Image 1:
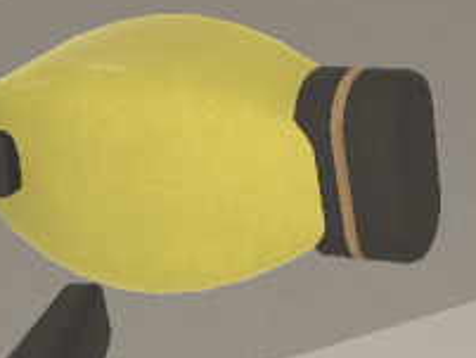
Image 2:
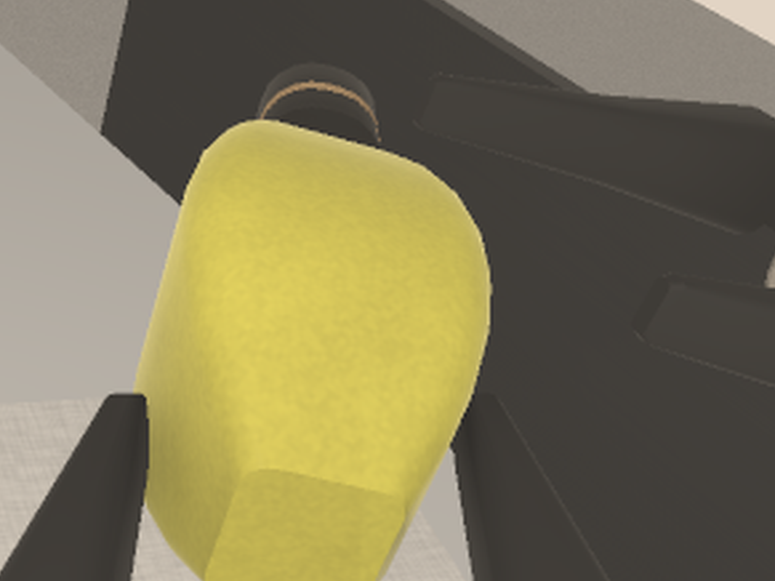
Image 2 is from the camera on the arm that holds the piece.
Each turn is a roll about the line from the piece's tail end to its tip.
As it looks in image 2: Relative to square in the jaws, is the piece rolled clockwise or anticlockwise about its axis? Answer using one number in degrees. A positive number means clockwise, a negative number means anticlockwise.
+17
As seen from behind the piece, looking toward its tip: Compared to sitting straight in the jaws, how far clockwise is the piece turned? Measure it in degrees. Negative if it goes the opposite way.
+17
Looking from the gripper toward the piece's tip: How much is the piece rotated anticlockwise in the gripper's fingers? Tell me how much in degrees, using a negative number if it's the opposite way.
-17
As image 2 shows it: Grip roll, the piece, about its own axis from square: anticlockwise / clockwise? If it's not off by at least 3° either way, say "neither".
clockwise
